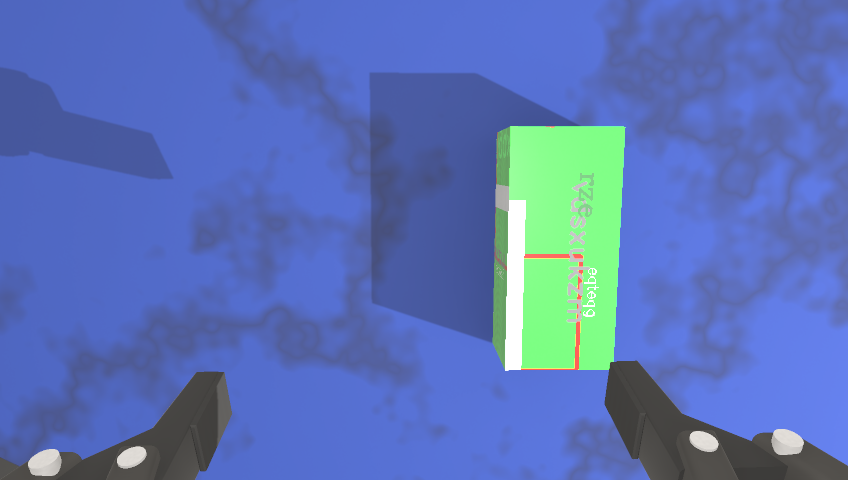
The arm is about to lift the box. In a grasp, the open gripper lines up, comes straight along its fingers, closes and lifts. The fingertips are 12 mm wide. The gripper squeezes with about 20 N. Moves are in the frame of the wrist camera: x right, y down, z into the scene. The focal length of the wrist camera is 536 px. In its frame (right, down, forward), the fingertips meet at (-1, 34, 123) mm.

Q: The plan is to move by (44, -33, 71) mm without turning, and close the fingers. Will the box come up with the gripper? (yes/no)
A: yes

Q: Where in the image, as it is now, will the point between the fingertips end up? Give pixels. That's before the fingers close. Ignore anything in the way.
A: (542, 243)

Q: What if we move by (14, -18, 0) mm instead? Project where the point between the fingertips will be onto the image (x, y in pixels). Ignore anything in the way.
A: (478, 309)

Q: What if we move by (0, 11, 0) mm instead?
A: (418, 436)

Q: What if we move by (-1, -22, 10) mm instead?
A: (417, 289)
